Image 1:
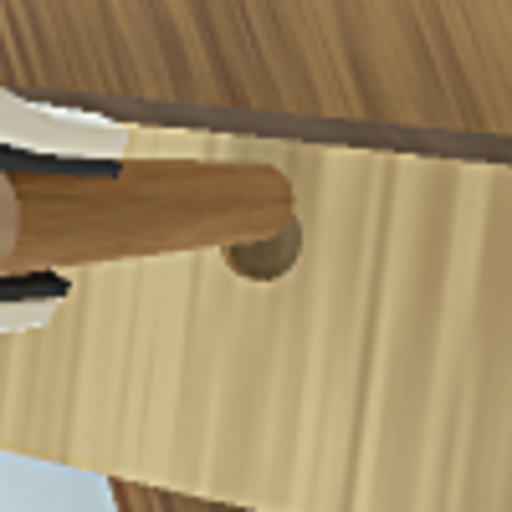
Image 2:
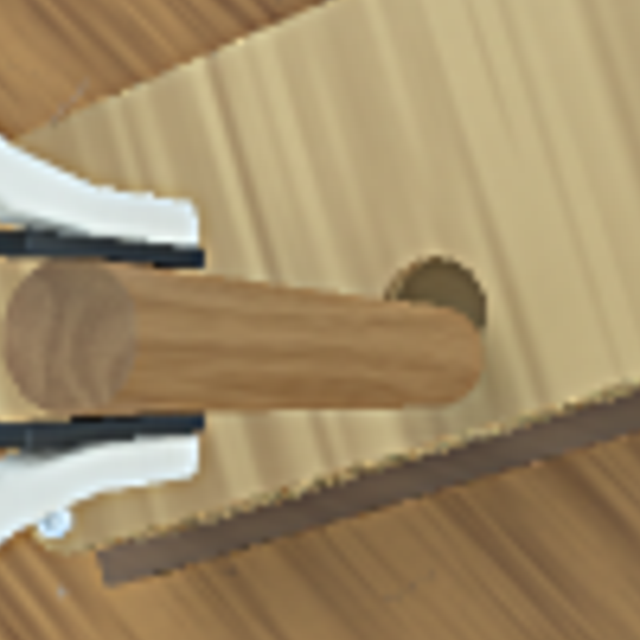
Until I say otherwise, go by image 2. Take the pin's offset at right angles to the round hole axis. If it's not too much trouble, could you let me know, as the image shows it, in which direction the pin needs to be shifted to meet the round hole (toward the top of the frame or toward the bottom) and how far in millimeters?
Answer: Toward the top of the frame, 5 mm

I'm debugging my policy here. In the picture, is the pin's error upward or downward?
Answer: Downward

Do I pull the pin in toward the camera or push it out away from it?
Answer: Push it out away from the camera, 2 mm.
